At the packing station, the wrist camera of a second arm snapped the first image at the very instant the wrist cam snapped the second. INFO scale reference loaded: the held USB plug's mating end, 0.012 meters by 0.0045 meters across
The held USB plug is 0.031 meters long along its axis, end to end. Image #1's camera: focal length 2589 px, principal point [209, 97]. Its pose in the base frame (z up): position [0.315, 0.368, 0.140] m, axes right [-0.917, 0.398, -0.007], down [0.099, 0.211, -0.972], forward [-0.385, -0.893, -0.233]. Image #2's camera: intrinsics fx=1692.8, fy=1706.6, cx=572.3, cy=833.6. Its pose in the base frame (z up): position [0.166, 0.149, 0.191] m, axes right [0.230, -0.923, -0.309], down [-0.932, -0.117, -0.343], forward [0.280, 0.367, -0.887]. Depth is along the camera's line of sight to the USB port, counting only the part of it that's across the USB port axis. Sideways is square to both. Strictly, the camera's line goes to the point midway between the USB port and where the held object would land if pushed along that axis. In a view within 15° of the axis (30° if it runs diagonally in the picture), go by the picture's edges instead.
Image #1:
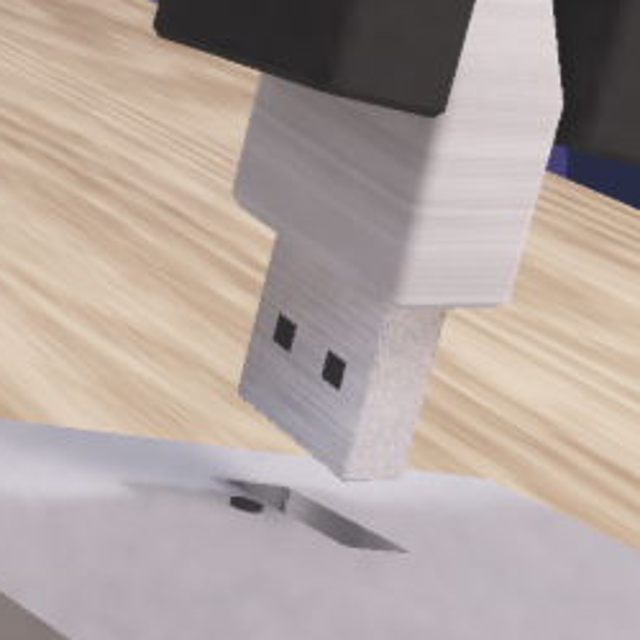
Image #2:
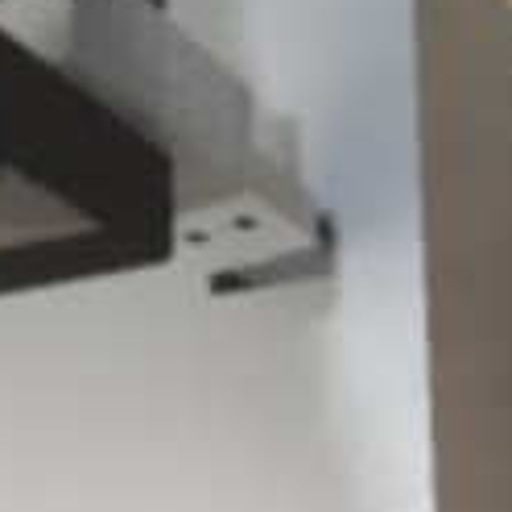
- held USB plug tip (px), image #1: [316, 436]
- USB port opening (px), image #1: [315, 515]
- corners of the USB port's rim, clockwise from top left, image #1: [222, 479], [287, 486], [413, 553], [346, 547]
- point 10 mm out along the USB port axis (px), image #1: [358, 355]
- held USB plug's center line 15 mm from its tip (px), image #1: [376, 206]
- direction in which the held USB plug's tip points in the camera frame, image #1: [-0.22, 0.94, 0.26]
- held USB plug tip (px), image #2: [262, 237]
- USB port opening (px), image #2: [269, 258]
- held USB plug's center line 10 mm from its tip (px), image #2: [188, 181]
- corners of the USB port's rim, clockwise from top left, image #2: [207, 242], [331, 219], [333, 275], [209, 297]
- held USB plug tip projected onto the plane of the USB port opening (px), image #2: [286, 255]
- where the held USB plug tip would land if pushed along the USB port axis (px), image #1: [298, 506]
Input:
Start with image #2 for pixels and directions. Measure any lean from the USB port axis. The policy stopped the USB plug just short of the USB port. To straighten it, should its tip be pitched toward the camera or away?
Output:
Its tip should be pitched away from the camera.
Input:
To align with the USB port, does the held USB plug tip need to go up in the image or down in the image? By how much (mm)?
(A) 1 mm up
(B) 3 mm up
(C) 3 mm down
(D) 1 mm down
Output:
D
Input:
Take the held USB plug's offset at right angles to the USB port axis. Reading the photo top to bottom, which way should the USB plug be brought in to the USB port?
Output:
Toward the bottom
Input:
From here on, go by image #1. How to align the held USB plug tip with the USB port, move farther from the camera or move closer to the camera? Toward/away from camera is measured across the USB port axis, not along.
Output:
closer
